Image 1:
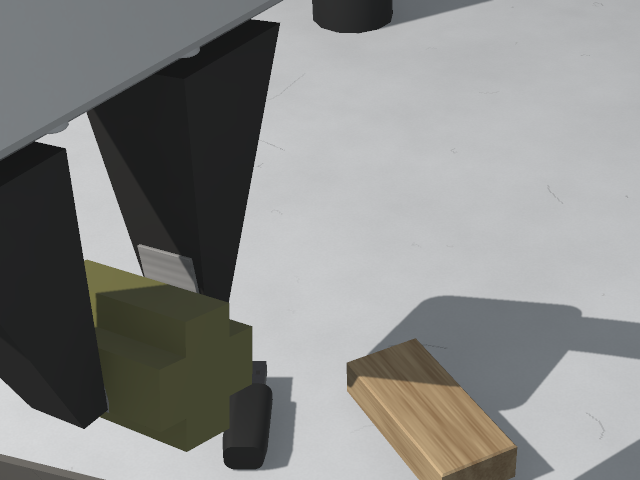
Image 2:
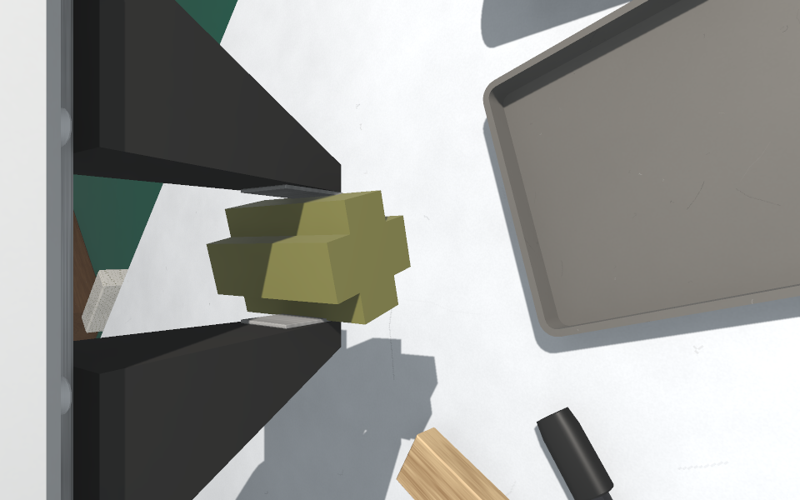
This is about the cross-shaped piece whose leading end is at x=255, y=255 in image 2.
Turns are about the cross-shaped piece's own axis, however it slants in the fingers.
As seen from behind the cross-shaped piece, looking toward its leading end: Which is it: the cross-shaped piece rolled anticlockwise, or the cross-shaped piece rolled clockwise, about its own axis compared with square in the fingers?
Anticlockwise

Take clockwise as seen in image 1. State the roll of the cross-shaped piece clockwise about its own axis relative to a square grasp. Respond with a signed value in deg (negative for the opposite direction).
15
